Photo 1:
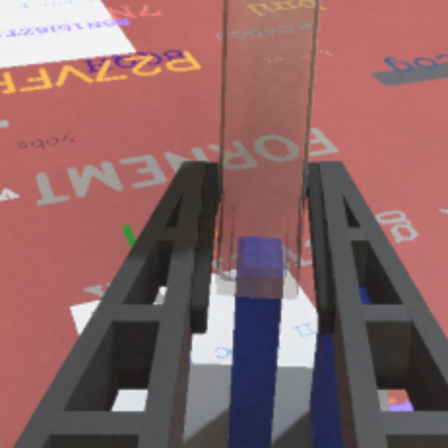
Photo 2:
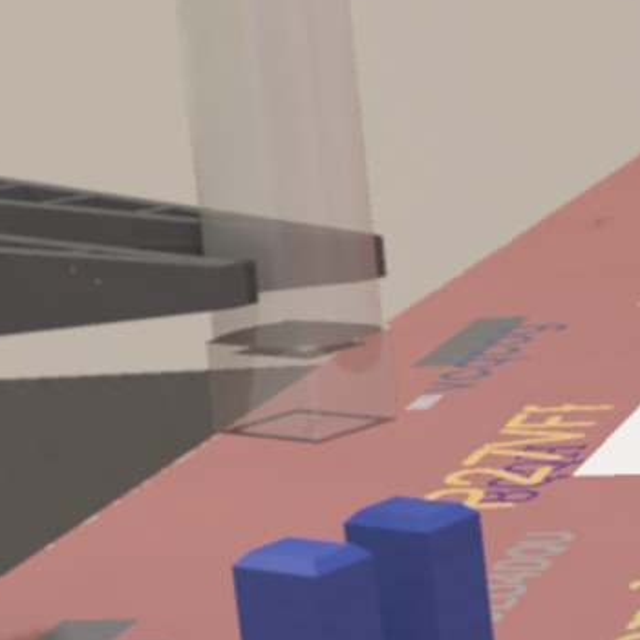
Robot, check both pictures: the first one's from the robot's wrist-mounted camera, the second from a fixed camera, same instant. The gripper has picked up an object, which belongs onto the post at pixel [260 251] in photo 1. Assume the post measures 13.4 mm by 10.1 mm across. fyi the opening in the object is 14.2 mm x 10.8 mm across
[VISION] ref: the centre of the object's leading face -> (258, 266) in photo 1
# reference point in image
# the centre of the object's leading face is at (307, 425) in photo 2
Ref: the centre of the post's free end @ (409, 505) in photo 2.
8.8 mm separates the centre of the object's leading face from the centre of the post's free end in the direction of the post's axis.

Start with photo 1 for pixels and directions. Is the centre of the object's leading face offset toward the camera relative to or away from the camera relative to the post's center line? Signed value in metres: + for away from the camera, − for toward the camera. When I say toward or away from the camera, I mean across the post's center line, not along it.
-0.0165

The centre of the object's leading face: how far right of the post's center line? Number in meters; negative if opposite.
-0.0003

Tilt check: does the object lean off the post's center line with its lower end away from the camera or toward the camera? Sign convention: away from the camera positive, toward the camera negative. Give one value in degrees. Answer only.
0

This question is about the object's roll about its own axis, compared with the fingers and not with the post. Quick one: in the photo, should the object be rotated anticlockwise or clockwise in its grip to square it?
It should be rotated anticlockwise in its grip.

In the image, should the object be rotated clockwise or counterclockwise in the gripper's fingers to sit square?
counterclockwise
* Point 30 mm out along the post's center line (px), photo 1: (268, 131)
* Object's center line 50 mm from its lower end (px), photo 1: (270, 31)
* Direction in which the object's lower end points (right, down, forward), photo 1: [-0.04, 0.92, 0.39]
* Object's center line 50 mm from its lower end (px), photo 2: (265, 32)
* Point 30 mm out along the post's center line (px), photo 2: (382, 264)
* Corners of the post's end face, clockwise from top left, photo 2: (358, 509), (395, 495), (461, 502), (424, 516)
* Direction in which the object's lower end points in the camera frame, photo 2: [0.12, 0.99, 0.13]
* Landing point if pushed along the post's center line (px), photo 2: (315, 493)
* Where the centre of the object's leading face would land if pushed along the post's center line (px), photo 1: (255, 302)

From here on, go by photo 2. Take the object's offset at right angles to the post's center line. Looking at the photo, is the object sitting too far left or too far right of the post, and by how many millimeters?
Too far left, 11.5 mm

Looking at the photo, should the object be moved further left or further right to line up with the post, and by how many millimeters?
Further right, 11.5 mm

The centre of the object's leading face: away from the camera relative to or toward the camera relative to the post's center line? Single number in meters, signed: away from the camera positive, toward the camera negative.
0.0119

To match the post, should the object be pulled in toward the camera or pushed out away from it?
Pulled in

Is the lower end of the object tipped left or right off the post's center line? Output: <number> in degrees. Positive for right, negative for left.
-1

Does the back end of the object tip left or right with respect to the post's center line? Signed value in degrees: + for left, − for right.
-1
